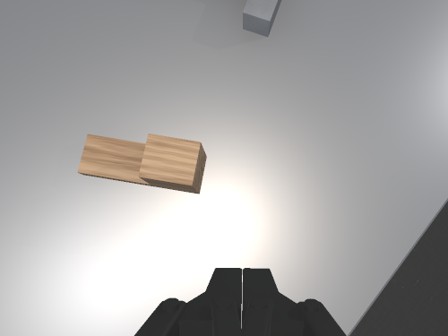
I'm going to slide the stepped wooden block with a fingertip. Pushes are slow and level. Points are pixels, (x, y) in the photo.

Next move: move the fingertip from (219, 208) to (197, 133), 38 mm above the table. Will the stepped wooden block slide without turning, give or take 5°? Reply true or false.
false
